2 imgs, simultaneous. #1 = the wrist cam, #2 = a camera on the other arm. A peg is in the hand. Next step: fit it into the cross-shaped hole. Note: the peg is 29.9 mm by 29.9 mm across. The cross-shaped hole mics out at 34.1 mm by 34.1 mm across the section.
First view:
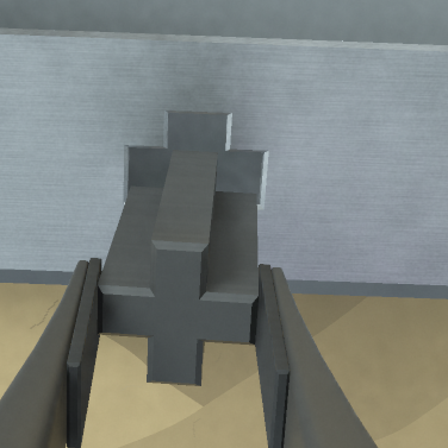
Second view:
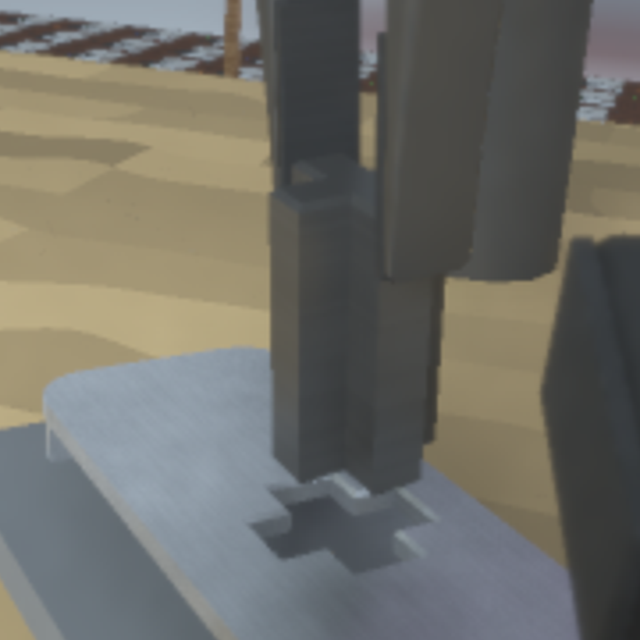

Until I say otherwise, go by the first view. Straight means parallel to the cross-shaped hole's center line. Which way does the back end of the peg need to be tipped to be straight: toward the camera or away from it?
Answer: The back end needs to be tipped away from the camera.

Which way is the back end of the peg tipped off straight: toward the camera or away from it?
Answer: The back end is tipped toward the camera.

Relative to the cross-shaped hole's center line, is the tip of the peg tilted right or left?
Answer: right

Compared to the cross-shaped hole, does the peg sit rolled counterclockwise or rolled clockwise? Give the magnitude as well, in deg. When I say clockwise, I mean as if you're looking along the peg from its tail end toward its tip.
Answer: 0°

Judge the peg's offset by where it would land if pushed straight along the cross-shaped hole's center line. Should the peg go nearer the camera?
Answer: Yes

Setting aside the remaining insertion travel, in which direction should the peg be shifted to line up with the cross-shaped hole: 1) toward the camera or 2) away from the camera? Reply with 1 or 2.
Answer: 1

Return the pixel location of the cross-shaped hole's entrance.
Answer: (195, 178)

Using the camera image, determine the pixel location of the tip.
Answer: (192, 208)

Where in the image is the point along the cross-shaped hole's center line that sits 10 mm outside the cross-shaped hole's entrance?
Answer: (195, 195)

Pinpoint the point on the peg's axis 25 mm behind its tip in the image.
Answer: (186, 251)

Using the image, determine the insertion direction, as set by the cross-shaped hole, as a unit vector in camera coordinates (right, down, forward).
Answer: [0.01, -0.41, 0.91]

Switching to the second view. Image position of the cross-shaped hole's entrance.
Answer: (342, 519)

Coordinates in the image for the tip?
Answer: (354, 453)

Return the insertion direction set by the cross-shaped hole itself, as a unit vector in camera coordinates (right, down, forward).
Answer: [-0.06, 0.91, 0.42]

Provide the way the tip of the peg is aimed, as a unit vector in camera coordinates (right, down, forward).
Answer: [-0.01, 0.86, 0.50]

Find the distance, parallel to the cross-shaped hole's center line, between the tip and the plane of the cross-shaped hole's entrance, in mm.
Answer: 14 mm

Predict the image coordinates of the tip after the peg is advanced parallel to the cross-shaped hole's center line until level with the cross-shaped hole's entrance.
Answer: (349, 518)

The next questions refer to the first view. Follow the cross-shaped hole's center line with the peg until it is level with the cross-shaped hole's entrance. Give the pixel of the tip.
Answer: (192, 182)
